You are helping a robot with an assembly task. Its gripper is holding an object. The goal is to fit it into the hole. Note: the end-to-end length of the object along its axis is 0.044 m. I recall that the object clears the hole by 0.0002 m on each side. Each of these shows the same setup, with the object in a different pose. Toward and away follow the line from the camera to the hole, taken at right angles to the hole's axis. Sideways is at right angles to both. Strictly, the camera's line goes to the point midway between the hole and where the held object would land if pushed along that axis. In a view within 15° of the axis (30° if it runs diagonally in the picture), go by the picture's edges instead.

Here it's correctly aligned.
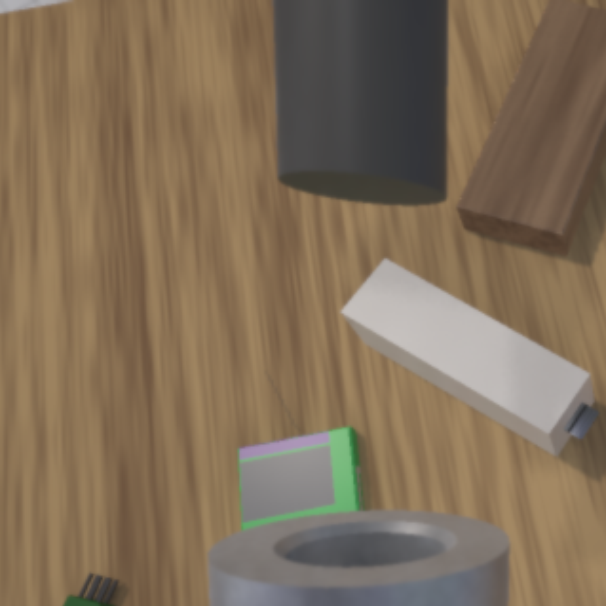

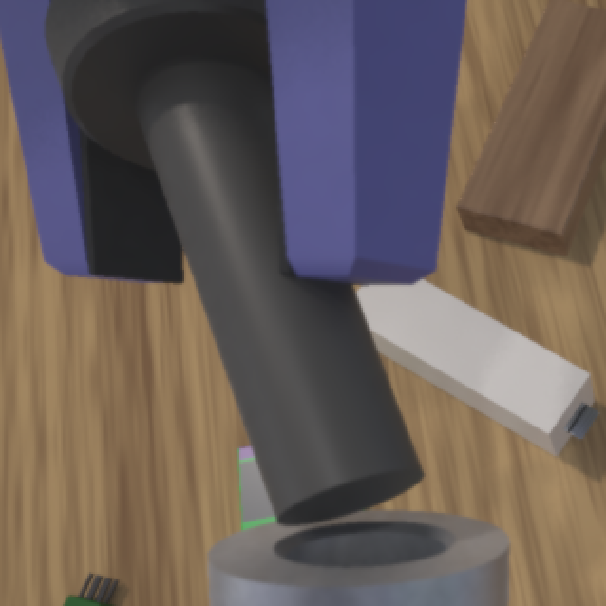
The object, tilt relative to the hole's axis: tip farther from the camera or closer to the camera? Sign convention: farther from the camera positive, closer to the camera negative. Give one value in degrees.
-25
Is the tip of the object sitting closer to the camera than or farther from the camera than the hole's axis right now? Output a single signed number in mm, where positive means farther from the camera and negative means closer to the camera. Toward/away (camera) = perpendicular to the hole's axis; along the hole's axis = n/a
2

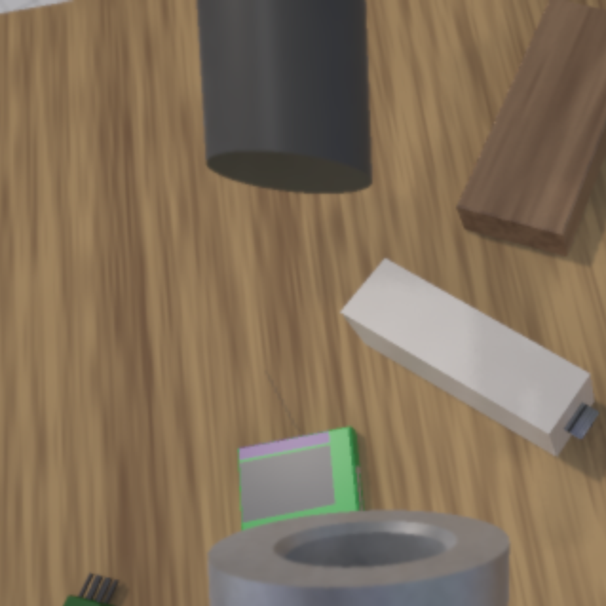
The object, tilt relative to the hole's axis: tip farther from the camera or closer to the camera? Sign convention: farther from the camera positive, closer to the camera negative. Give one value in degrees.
-4
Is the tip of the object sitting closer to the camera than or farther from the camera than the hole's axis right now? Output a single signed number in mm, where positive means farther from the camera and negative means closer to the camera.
6

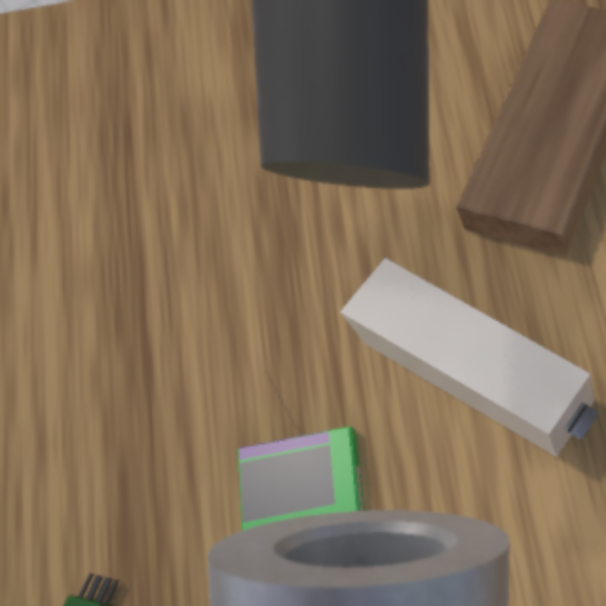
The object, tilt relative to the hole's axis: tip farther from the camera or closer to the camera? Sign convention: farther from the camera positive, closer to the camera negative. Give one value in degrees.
3
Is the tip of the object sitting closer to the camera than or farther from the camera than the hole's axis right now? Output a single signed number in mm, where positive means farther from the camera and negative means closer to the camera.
1

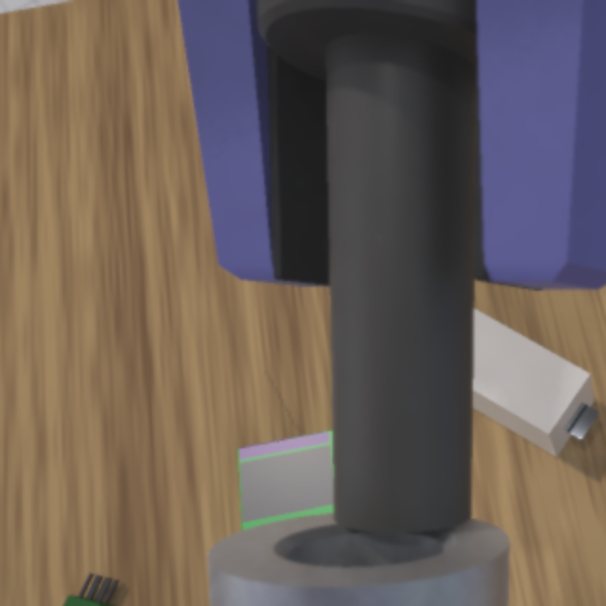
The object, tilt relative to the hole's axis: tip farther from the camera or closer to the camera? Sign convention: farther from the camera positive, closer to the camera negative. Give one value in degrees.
0
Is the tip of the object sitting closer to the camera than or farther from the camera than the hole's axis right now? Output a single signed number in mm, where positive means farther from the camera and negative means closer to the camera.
6

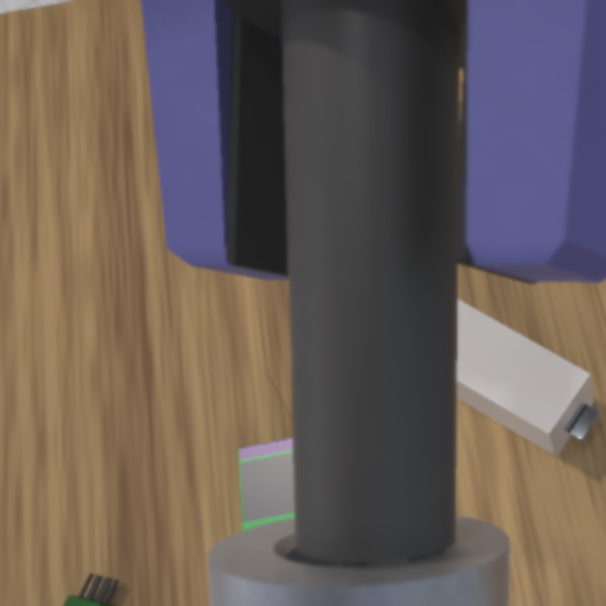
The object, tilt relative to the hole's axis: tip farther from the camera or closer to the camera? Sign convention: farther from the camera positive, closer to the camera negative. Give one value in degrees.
0
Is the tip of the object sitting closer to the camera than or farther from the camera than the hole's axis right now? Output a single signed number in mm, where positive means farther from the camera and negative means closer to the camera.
-2

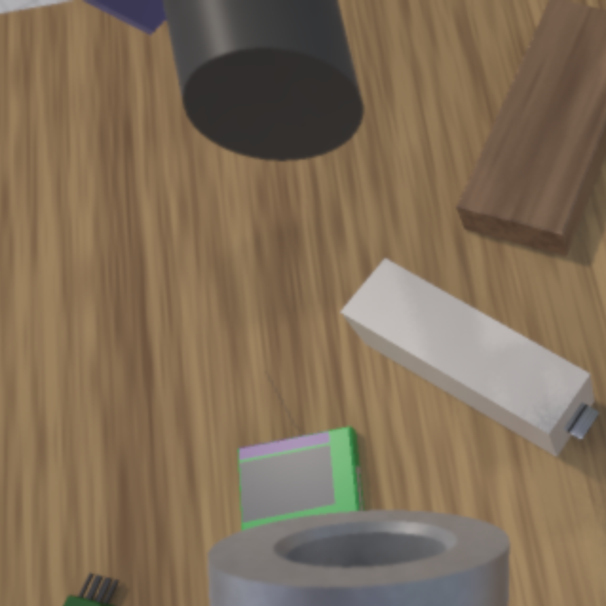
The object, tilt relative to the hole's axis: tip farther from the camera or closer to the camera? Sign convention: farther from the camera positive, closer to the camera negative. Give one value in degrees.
-24

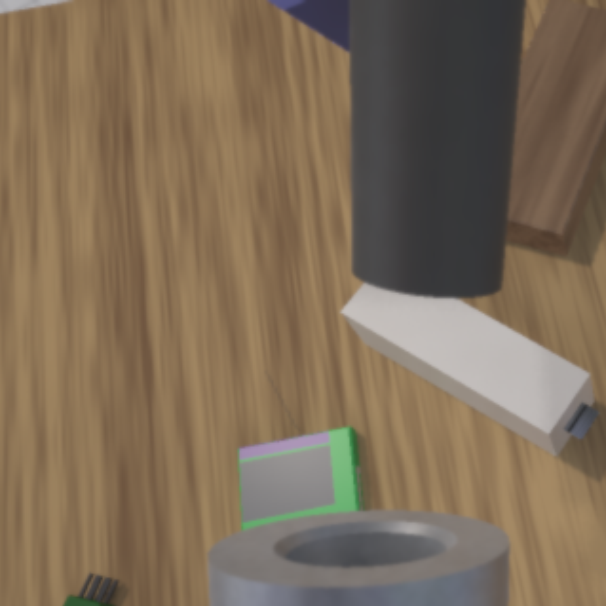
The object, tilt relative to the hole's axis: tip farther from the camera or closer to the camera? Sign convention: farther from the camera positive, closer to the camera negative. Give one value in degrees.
19
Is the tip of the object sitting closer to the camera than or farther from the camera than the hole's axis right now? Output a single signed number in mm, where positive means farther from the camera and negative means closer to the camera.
3
